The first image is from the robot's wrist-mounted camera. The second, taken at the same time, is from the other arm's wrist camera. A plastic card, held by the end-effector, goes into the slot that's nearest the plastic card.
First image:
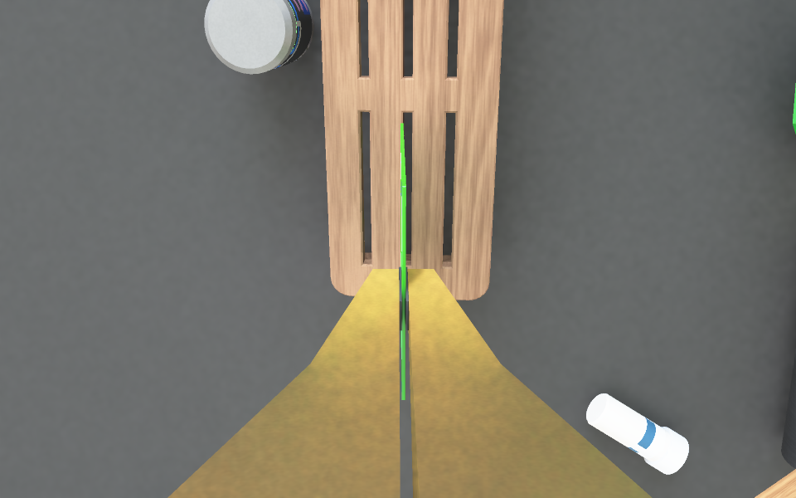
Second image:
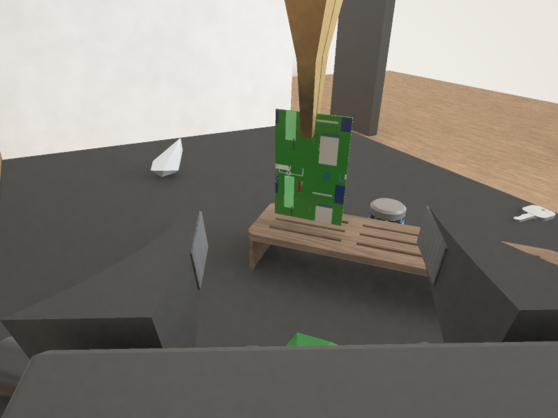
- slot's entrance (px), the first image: [407, 192]
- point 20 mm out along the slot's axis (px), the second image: [310, 201]
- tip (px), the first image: [401, 200]
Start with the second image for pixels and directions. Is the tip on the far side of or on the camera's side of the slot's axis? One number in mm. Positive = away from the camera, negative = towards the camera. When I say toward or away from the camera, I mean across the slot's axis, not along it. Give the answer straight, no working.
+2.1
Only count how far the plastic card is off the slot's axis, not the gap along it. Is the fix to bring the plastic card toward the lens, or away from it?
Toward the lens, 2.1 mm.
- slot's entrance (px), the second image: [308, 224]
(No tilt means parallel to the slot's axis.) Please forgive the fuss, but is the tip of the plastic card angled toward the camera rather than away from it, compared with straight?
No
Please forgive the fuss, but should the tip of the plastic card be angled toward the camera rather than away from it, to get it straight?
Yes
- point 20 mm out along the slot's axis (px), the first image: [402, 208]
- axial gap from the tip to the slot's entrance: 3.2 mm
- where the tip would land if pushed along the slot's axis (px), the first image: [402, 197]
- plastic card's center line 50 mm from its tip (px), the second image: [310, 161]
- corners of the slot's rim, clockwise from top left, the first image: [402, 112], [412, 112], [411, 266], [402, 265]
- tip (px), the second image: [307, 219]
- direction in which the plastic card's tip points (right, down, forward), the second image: [-0.01, 0.85, 0.53]
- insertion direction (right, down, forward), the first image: [0.09, -0.34, 0.93]
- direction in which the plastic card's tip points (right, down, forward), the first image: [0.00, -0.34, 0.94]
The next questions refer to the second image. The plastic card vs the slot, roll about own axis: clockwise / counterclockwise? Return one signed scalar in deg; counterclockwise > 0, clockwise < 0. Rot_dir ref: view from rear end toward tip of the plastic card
0
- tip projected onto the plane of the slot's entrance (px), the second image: [307, 223]
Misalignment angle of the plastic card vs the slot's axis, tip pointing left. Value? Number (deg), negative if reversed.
-1
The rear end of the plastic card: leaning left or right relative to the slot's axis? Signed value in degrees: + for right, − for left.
-1
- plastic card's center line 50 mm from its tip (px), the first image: [402, 247]
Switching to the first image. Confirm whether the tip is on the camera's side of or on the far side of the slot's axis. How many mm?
far side, 2.3 mm
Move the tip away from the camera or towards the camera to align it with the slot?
towards
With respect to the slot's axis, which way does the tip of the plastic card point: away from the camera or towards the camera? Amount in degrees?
away, 2°
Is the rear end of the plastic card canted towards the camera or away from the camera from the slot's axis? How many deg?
towards, 2°
